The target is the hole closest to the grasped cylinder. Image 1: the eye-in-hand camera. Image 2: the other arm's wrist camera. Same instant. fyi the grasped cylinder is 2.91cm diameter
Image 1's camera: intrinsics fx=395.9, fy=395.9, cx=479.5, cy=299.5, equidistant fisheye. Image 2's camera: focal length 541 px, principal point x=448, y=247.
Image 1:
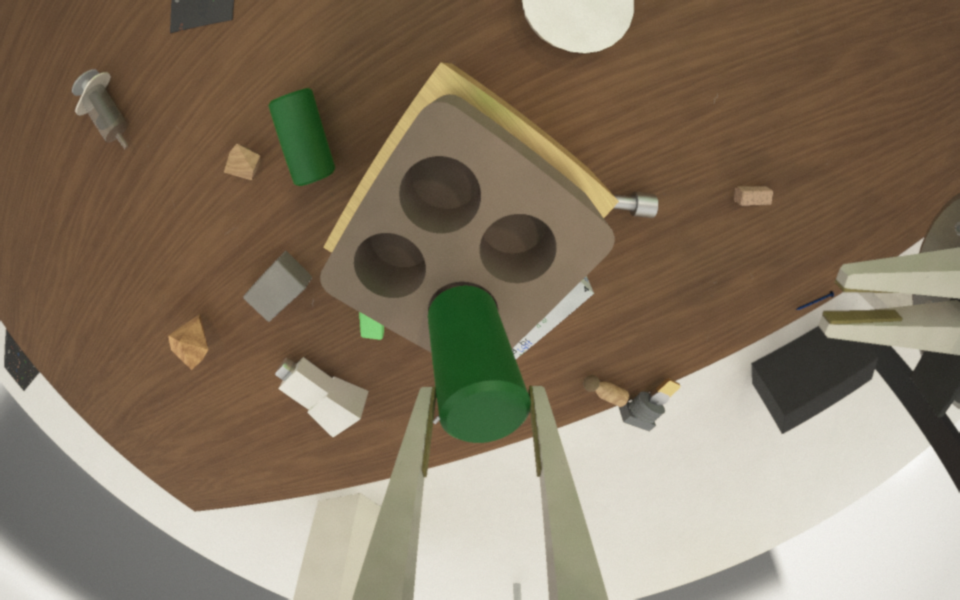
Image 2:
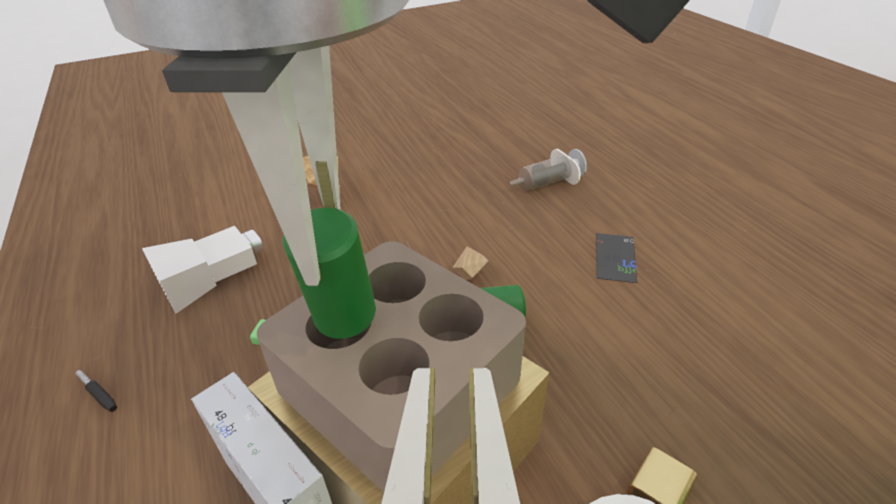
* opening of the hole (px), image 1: x=463, y=312
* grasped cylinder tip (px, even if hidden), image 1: x=461, y=313
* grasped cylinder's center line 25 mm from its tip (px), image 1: x=470, y=351
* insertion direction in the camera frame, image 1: [0.01, -0.55, 0.83]
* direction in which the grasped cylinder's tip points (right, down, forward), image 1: [-0.17, -0.54, 0.83]
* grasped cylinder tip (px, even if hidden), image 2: x=345, y=313
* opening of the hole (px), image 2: x=338, y=323
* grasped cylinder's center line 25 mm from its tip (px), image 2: x=335, y=281
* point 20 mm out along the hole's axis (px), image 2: x=331, y=293
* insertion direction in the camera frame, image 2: [0.03, 0.77, 0.63]
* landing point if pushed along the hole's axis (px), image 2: x=347, y=323
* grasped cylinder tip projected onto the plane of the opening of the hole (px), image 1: x=462, y=304
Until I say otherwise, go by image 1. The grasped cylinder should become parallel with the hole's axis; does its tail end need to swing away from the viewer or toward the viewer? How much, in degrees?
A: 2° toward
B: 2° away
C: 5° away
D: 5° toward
B
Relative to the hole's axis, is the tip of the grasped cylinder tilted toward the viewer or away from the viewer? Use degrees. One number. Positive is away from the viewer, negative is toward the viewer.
+2
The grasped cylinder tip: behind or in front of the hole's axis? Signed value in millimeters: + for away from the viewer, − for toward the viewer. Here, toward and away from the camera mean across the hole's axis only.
-4.2
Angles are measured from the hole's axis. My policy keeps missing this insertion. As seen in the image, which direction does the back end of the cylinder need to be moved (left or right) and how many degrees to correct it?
Left, 10 degrees
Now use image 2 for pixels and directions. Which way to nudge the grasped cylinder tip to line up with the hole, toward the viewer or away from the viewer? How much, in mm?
1.5 mm away
